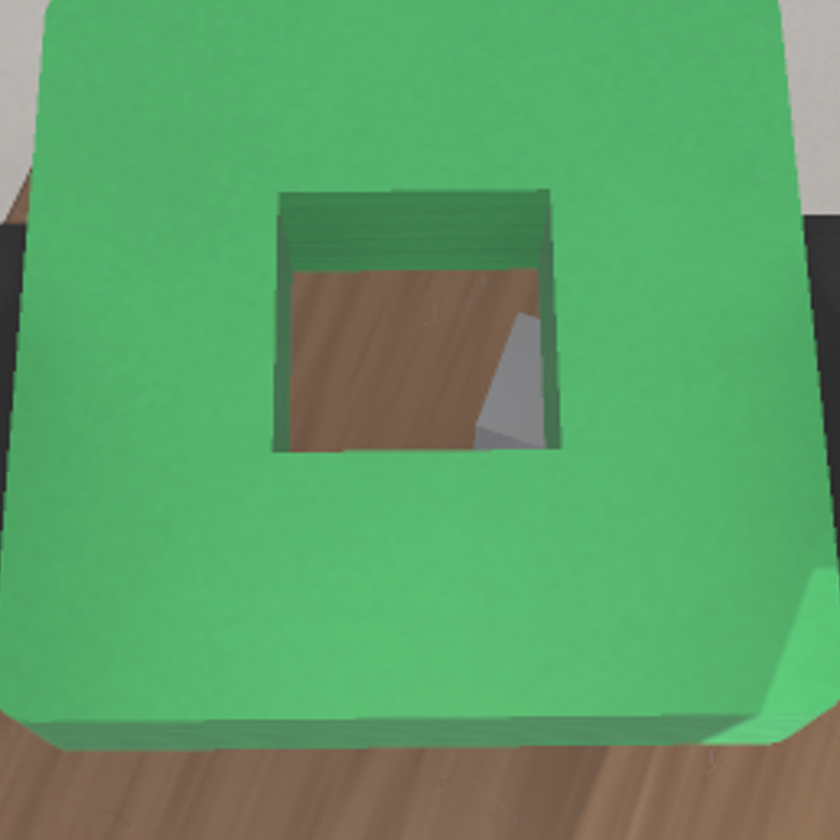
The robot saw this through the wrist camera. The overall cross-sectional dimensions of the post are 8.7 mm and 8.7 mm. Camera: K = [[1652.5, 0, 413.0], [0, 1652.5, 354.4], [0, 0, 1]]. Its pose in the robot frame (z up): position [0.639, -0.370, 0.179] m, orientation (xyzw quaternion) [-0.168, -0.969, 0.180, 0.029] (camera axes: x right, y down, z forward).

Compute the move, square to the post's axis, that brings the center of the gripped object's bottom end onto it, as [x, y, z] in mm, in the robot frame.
[-9.1, 2.9, 0.0]

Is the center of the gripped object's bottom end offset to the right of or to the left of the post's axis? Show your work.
Leading end at (416, 385), post at (558, 388)
Gap along the axis ≈ 1.7 mm
Pushed straight on, it lands at (416, 394)
Its miss has a component of 140.6 px to the left
Scale that way ≈ 14.89 px/mm
Offset = 140.6 / 14.89 = 9.4 mm
Final answer: left

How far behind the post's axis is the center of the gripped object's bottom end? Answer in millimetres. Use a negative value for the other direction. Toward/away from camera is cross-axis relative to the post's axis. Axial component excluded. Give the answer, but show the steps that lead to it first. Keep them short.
Leading end at (416, 385), post at (558, 388)
Gap along the axis ≈ 1.7 mm
Pushed straight on, it lands at (416, 394)
Its miss has a component of 20.9 px toward the viewer
Scale that way ≈ 13.99 px/mm
Offset = 20.9 / 13.99 = 1.5 mm
Final answer: -1.5

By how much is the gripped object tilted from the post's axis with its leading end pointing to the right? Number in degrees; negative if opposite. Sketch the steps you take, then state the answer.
Leading end at (416, 385)
10 mm back along its center line: (415, 329)
If it were straight, that would be at (415, 329)
The difference has a component of 0.0 px to the right
At about 16.48 px/mm, that's 0.0 / 16.48 = 0.0 mm
Its rear end leans asin(0.0 / 10) = 0° that way
Final answer: 0

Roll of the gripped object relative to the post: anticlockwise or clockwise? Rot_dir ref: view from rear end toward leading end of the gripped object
anticlockwise

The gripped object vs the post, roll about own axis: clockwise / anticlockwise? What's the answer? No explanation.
anticlockwise

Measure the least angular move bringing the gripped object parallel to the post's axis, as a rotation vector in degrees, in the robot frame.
[0, 0, 0]

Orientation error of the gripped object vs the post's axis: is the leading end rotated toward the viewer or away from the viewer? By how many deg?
0 degrees

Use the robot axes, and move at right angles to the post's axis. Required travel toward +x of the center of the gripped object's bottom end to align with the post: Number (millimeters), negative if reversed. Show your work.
Move to the right ≈ 9.4 mm, along [-0.90, 0.44, 0.00]
Move away from the viewer ≈ 1.5 mm, along [-0.44, -0.90, 0.00]
x: 9.4 × -0.9 + 1.5 × -0.44 = -9.1 mm
Final answer: -9.1

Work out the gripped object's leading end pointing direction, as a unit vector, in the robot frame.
[0.00, 0.00, -1.00]

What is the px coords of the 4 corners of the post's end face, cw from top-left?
(518, 311), (639, 352), (600, 468), (475, 424)

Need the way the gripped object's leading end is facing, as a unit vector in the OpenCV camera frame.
[0.01, 0.36, 0.93]

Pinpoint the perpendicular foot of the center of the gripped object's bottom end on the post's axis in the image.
(560, 380)

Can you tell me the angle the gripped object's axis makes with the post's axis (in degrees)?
0 degrees
